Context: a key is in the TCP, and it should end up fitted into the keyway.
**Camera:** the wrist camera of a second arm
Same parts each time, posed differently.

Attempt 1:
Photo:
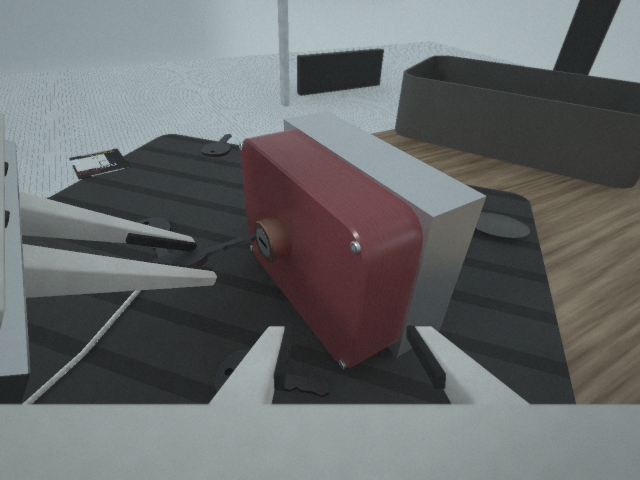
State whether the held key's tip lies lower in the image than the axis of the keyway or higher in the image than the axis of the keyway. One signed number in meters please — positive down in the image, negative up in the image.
-0.0037
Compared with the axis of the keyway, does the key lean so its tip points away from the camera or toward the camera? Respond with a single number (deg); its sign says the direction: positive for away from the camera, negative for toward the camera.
0
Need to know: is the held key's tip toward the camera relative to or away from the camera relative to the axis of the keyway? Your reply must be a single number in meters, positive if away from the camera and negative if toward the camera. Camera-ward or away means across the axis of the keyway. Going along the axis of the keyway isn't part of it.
0.0044
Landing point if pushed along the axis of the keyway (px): x=257, y=236

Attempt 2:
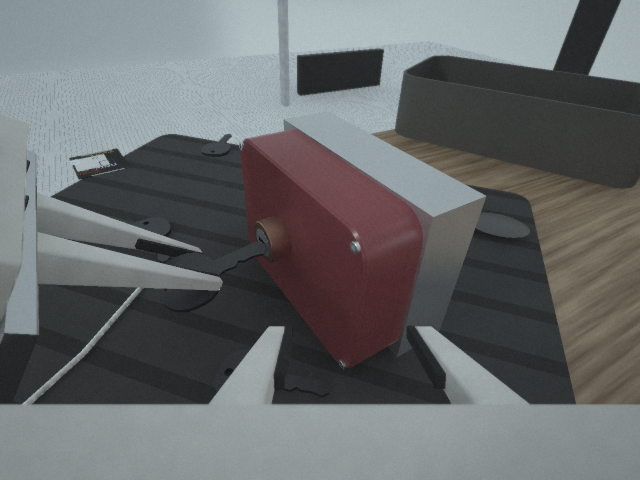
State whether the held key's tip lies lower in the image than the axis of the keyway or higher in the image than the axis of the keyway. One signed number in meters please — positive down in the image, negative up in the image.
0.0022
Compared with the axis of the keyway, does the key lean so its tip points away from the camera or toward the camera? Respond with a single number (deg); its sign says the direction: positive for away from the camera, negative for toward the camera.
-4
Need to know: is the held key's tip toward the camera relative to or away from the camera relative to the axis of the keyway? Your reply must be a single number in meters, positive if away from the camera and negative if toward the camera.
-0.0028
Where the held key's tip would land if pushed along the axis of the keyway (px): x=266, y=246
